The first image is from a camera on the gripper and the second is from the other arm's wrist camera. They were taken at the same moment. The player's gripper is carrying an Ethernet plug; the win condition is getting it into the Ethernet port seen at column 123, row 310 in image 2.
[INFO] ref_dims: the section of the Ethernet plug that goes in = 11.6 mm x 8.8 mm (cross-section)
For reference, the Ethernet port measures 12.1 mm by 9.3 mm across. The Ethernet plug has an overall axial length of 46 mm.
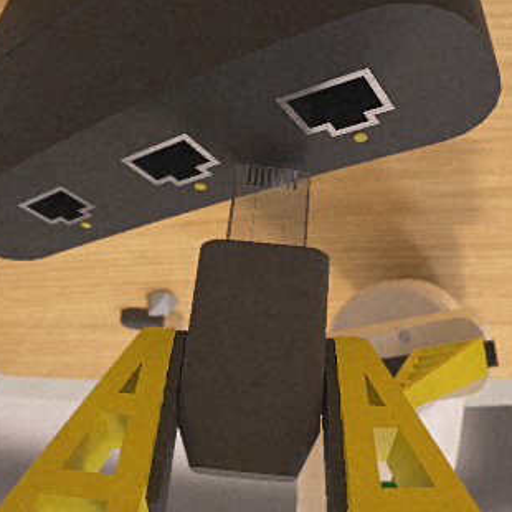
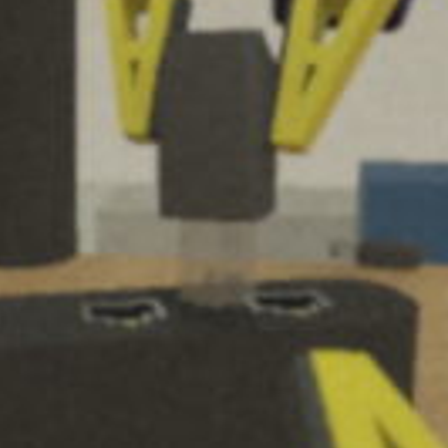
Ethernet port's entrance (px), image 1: [169, 161]
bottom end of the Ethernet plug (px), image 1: [272, 178]
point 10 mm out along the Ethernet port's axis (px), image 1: [161, 212]
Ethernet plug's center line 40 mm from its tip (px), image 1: [247, 430]
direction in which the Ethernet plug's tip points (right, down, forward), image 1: [0.09, -0.91, 0.41]
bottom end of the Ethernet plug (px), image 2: [218, 298]
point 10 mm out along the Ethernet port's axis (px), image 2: [122, 258]
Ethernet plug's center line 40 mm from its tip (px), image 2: [216, 66]
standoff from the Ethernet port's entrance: 3.8 mm
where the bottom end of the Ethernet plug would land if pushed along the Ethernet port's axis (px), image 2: [217, 319]
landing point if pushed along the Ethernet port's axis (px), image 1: [273, 159]
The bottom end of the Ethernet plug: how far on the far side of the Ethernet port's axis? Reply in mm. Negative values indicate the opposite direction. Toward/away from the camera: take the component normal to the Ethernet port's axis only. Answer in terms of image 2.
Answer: -4.5
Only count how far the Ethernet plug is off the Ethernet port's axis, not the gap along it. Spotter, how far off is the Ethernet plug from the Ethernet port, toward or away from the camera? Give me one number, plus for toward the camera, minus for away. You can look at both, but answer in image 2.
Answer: +4.5 mm
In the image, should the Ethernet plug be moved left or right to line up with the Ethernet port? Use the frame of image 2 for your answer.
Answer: Left
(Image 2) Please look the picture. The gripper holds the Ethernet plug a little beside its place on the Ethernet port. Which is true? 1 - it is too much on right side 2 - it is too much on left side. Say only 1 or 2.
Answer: 1
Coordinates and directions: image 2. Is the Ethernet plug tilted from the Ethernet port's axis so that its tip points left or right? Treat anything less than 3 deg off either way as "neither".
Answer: neither
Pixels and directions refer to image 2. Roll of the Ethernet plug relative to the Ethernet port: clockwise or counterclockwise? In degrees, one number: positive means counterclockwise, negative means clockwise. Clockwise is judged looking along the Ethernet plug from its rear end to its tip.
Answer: -34.2
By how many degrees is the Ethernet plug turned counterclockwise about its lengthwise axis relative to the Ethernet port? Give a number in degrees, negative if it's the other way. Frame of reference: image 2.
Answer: -34.2
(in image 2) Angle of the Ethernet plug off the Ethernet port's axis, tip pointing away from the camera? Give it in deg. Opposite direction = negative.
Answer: -2.1
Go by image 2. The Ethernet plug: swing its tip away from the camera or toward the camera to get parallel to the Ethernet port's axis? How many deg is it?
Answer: away, 2.1 deg
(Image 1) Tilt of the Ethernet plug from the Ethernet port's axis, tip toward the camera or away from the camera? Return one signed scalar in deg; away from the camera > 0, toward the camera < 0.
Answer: 1.3
